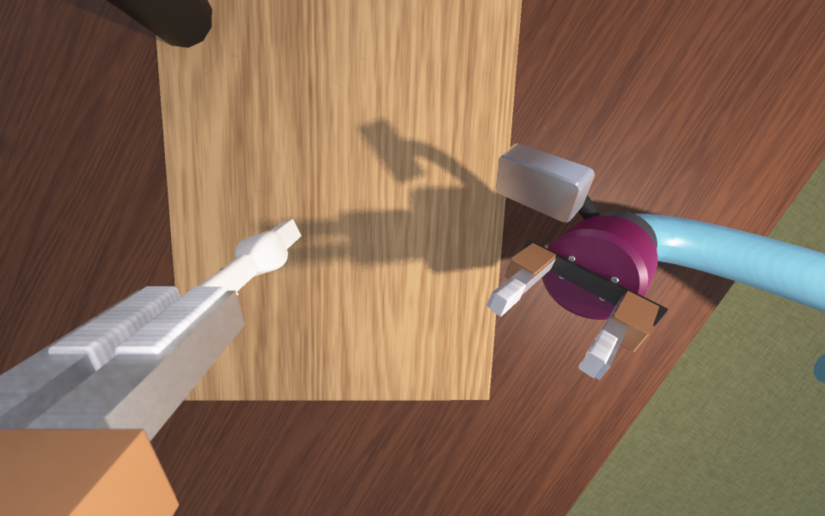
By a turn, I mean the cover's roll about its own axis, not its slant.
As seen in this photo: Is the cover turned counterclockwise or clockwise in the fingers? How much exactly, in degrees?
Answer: Counterclockwise, 19°

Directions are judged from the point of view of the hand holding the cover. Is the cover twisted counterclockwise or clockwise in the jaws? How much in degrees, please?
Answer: Counterclockwise, 19°

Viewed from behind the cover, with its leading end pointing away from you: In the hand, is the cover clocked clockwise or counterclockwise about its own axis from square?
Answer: Counterclockwise
